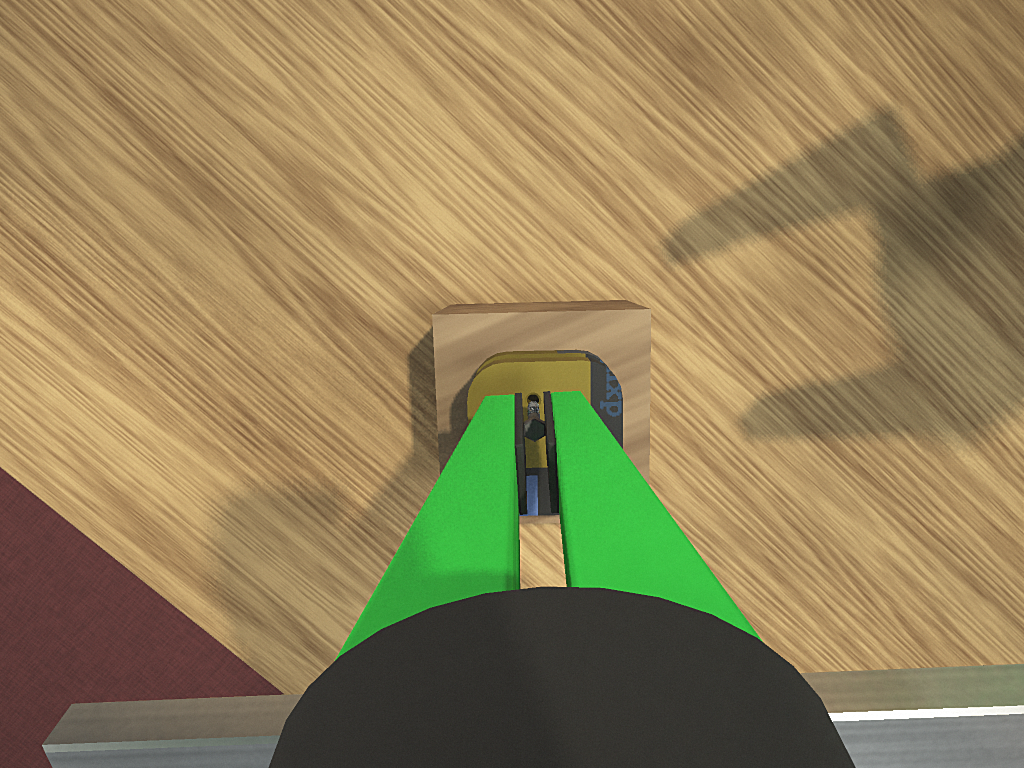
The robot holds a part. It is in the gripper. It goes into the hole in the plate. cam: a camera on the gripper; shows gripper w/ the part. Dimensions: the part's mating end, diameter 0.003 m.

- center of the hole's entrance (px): (533, 400)
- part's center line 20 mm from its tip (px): (534, 425)
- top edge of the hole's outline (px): (533, 394)
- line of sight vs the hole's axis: 12°
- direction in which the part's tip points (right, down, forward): [0.02, -0.18, 0.98]
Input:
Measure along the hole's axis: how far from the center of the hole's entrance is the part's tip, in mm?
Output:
Unclear when looking along the axis: roughly 1 to 20 mm. A side view would help.
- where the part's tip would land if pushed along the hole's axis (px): (532, 400)
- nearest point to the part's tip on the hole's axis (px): (533, 406)
